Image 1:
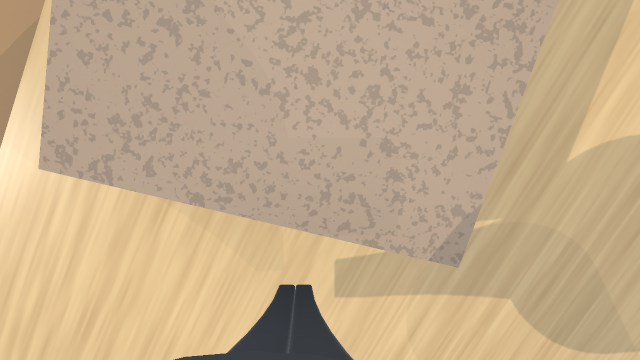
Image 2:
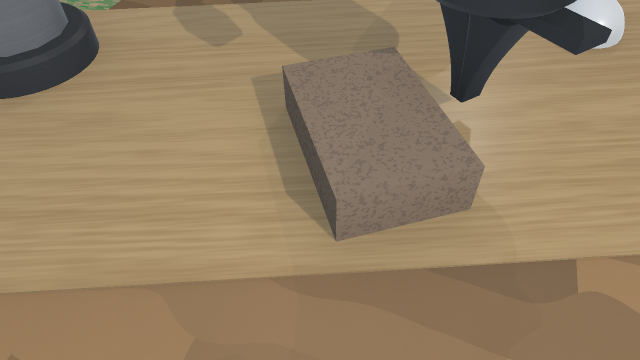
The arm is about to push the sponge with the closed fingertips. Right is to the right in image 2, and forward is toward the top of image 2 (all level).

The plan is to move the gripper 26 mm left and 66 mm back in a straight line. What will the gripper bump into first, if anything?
The sponge
